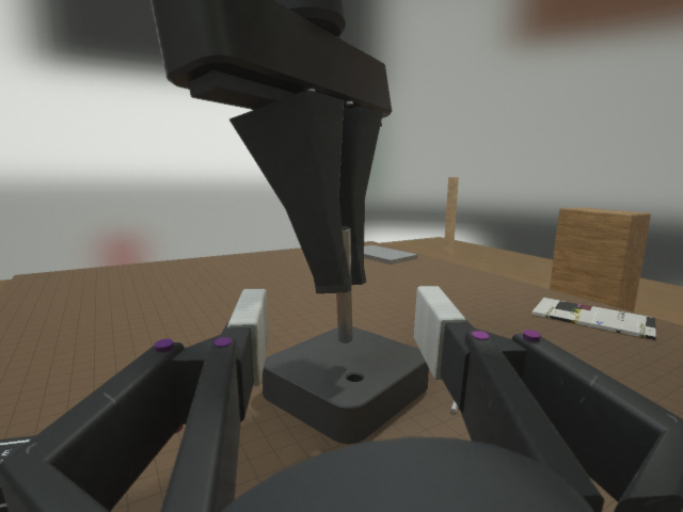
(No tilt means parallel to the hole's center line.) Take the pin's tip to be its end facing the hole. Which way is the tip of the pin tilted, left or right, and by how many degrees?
Right, 2 degrees
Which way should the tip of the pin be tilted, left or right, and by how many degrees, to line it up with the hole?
Left, 2 degrees
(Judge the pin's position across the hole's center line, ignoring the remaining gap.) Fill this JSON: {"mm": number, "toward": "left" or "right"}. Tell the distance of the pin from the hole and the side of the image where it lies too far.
{"mm": 5, "toward": "left"}
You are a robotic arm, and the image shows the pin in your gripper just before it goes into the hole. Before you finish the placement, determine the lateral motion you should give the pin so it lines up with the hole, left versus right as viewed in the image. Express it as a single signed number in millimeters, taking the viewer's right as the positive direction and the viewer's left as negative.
+5 mm
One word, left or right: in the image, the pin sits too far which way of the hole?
left
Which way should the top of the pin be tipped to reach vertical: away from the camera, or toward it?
away
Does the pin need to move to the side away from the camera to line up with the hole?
No
